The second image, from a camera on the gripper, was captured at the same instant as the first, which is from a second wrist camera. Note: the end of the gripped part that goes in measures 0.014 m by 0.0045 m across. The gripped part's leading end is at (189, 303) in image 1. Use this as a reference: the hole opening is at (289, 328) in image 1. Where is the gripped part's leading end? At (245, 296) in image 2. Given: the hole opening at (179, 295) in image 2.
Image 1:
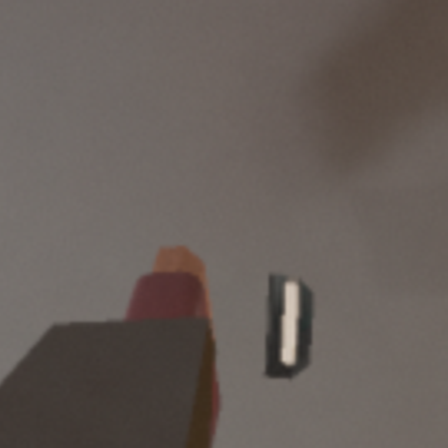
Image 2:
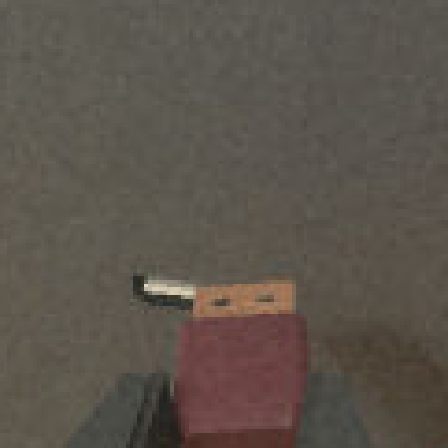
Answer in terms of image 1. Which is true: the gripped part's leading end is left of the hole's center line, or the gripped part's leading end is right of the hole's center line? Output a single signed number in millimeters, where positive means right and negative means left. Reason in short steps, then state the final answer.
Tip at (189, 303), hole at (289, 328)
Gap along the axis ≈ 12.3 mm
Pushed straight in, it lands at (203, 241)
Its miss has a component of 100.0 px left
Scale that way ≈ 8.8 px/mm
Offset = 100.0 / 8.8 = 11.4 mm
=> -11.4
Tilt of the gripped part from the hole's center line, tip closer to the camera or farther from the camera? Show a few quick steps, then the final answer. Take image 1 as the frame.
Tip at (189, 303)
10 mm back along its center line: (177, 350)
If it were straight, that would be at (176, 358)
The difference has a component of 7.8 px closer to the camera
At about 7.83 px/mm, that's 7.8 / 7.83 = 1.0 mm
Its back end leans asin(1.0 / 10) = 6° that way, so its tip points farther from the camera
=> Farther
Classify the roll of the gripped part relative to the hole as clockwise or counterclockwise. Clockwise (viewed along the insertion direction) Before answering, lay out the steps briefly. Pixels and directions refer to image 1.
Across its tip, its midline runs from (168, 304) to (210, 302)
Matched to the hole, that would run from (168, 301) to (210, 304)
So it's rolled about 9° counterclockwise
=> Counterclockwise
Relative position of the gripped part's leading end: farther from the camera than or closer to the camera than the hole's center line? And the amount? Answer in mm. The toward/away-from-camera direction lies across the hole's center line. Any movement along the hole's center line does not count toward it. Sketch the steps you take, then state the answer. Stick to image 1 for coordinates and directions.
Image 1: tip at (189, 303), hole at (289, 328)
Image 2: tip at (245, 296), hole at (179, 295)
Let g be the gap along the axis, d the offset away from image 1's camera, and s the offset to the right in image 1
s ≈ -11.4 mm
In image 1 it looks -1.1 mm out along the axis: 0.58 g + 0.81 d + 0.04 s = -1.1
In image 2 it looks 9.0 mm across the axis (right is positive): -1.0 d + 0.06 s = 9.0
Solving: g = 12.4 mm, d = -9.7 mm
=> Closer, 9.7 mm
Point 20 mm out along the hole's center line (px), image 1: (273, 435)
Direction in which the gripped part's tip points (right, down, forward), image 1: [-0.02, -0.46, 0.89]
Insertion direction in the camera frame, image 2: [-0.02, -0.57, 0.82]
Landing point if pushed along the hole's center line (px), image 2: (255, 247)
